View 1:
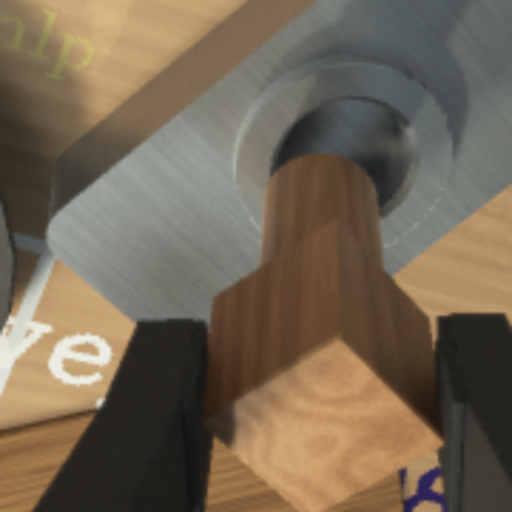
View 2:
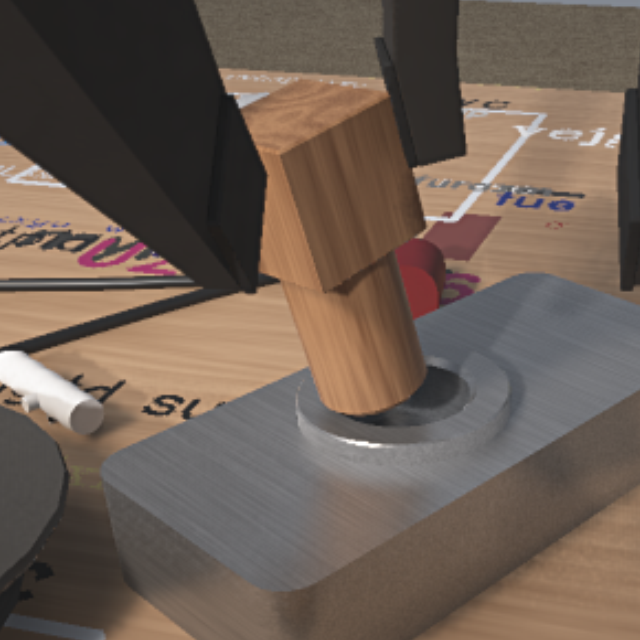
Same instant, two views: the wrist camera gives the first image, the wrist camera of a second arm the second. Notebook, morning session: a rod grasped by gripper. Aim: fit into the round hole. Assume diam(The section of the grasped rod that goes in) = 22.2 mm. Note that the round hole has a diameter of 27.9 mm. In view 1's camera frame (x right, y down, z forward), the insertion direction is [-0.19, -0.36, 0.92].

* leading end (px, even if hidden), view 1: (320, 195)
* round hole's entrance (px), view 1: (346, 165)
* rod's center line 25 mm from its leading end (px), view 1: (321, 277)
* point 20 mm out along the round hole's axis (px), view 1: (370, 219)
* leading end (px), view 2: (375, 388)
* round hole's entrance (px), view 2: (403, 389)
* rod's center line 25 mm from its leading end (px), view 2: (342, 282)
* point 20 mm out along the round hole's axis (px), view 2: (398, 301)
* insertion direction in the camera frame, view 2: [0.01, 0.87, 0.49]
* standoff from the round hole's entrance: 3 mm
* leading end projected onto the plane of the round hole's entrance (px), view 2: (376, 401)
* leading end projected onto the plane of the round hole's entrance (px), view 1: (317, 187)
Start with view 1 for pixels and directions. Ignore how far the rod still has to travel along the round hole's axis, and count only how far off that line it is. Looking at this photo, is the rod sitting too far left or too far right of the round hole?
It's sitting too far left.
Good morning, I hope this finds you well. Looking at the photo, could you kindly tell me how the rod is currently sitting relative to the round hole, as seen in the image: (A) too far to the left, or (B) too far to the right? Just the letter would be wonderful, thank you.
A
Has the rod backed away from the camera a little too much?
Yes
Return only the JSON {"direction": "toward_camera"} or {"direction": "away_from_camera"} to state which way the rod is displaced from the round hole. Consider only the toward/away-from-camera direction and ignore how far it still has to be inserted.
{"direction": "away_from_camera"}
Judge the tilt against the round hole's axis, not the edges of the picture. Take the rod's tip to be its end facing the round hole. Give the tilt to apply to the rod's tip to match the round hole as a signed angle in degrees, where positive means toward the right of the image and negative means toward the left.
-11°
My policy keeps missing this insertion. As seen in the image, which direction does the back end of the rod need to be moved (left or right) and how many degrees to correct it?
Right, 11 degrees
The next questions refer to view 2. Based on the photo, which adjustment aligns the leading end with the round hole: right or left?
right
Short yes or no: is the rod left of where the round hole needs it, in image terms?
Yes
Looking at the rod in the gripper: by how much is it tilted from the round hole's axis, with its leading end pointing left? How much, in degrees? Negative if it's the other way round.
-11
